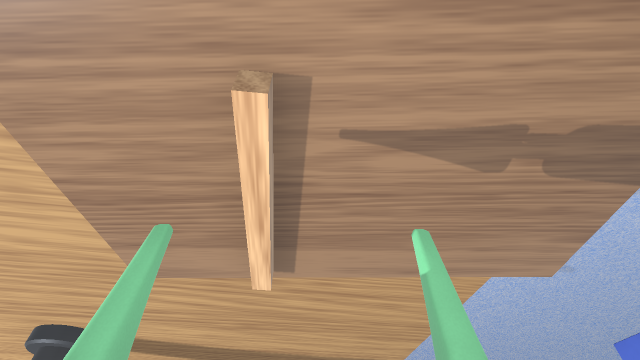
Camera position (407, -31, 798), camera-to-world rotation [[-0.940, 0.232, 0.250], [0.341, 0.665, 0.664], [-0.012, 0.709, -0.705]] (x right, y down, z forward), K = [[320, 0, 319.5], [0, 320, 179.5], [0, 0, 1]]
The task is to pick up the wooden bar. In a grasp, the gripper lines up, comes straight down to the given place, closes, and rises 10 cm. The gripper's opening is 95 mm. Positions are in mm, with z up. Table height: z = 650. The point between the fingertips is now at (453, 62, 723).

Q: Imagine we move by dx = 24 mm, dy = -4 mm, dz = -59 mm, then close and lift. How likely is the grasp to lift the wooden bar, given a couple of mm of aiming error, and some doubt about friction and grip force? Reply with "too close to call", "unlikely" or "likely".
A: likely

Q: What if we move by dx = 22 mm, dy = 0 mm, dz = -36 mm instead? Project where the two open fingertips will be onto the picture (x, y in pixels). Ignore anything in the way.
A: (159, 177) and (353, 181)

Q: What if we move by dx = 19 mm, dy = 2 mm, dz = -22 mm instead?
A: (156, 199) and (362, 203)

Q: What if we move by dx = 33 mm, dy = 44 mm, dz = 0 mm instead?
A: (174, 289) and (359, 292)

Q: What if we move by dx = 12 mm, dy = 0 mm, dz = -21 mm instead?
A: (165, 194) and (376, 198)

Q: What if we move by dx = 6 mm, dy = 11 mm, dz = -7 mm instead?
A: (181, 232) and (398, 237)

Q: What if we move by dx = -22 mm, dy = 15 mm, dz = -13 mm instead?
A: (246, 214) and (463, 218)

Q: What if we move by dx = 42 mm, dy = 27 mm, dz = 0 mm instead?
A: (137, 276) and (333, 280)

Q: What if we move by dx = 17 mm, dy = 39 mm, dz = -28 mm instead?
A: (209, 233) and (381, 236)
